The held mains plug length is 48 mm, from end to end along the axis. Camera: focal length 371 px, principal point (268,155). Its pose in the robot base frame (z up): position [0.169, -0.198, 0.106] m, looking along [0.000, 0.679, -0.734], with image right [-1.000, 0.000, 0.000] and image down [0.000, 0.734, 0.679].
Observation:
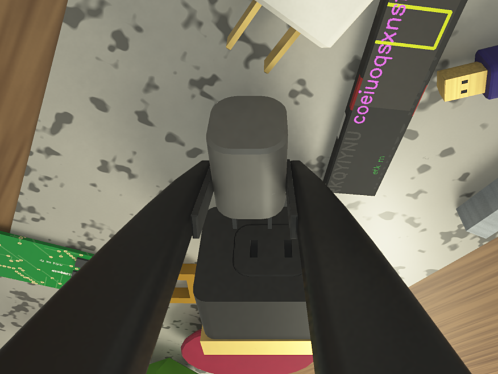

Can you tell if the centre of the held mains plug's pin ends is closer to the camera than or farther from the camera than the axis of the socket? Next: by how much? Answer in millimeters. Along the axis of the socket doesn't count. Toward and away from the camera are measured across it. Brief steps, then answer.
Leading end at (252,222), socket at (271,248)
Gap along the axis ≈ 6.3 mm
Pushed straight in, it lands at (253,232)
Its miss has a component of 16.6 px farther from the camera
Scale that way ≈ 2.24 px/mm
Offset = 16.6 / 2.24 = 7.4 mm
Answer: Farther, 7.4 mm
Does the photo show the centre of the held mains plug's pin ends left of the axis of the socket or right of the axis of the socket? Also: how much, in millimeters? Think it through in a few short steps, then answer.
Leading end at (252,222), socket at (271,248)
Gap along the axis ≈ 6.3 mm
Pushed straight in, it lands at (253,232)
Its miss has a component of 17.5 px left
Scale that way ≈ 2.64 px/mm
Offset = 17.5 / 2.64 = 6.6 mm
Answer: Left, 6.6 mm
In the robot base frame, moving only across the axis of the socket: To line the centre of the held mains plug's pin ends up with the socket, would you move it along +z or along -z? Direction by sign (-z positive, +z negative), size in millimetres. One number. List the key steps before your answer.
Move right ≈ 6.6 mm, along [-1.00, 0.00, -0.03]
Move farther from the camera ≈ -7.4 mm, along [0.03, 0.00, -1.00]
z: 6.6 × -0.03 + -7.4 × -1.0 = 7.2 mm
Answer: -7.2
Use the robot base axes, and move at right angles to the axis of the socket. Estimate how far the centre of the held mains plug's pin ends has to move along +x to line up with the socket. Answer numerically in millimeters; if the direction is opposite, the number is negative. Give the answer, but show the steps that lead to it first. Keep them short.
Move right ≈ 6.6 mm, along [-1.00, 0.00, -0.03]
Move farther from the camera ≈ -7.4 mm, along [0.03, 0.00, -1.00]
x: 6.6 × -1.0 + -7.4 × 0.03 = -6.8 mm
Answer: -6.8
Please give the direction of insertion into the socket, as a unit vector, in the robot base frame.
[0.00, 1.00, 0.00]
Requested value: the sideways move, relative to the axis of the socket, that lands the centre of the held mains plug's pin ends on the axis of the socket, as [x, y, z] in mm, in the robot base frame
[-6.9, 0.0, 7.2]
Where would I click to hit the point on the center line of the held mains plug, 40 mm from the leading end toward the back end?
(248,141)
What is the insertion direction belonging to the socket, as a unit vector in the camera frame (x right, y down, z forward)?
[0.00, 0.73, 0.68]
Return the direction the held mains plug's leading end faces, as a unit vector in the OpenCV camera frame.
[0.00, 0.73, 0.68]
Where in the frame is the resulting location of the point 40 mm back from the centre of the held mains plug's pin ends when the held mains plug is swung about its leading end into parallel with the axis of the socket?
(248,141)
